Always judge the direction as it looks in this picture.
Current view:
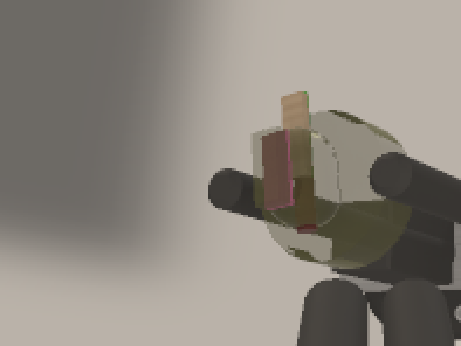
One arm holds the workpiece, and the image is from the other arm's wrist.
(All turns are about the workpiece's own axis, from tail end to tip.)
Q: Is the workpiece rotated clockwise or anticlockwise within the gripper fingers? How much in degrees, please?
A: Anticlockwise, 8.3°
